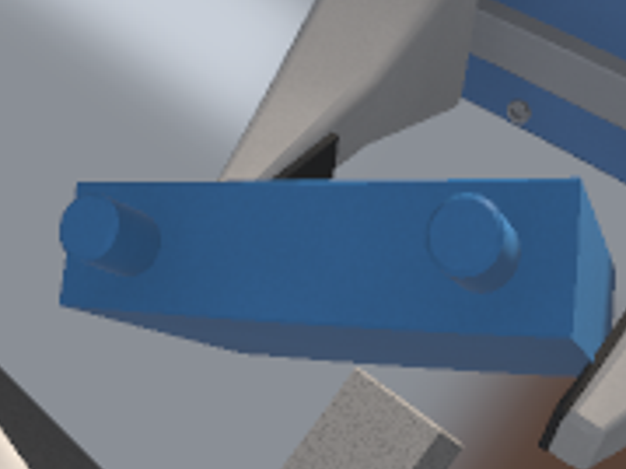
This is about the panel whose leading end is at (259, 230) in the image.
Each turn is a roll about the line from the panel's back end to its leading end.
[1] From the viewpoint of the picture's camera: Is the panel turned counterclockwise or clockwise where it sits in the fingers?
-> counterclockwise

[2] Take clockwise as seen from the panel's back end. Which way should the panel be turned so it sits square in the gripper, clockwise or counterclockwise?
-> counterclockwise

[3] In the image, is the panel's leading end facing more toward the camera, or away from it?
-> toward

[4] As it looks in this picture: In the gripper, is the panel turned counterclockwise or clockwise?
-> counterclockwise
